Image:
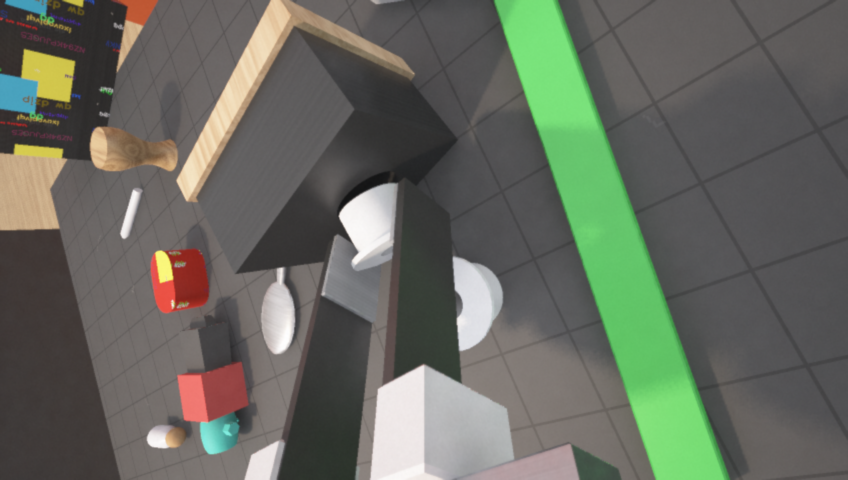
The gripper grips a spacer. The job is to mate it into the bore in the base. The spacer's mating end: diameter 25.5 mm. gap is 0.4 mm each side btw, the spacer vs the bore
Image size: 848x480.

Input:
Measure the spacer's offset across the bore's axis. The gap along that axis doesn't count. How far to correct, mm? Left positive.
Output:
-2 mm
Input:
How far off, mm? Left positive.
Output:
2 mm
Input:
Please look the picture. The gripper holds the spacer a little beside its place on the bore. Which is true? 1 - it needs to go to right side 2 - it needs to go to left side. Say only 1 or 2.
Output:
1
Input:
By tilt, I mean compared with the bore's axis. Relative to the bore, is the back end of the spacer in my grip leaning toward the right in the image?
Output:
No
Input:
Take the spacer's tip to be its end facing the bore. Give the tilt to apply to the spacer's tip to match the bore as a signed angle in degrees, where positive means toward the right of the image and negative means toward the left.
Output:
-4.3°
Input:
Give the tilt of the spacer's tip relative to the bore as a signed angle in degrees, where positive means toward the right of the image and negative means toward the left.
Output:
+4.3°
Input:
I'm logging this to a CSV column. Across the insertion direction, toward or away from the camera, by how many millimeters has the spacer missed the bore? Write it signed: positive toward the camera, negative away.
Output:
2
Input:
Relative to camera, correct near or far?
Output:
Far
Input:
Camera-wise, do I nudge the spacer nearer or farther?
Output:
farther
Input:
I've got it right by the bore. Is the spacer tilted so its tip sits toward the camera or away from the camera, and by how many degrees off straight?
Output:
Tip toward the camera, 7.6°
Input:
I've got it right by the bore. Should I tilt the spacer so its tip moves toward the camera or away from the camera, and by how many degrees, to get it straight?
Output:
Tip away from the camera, 7.6°
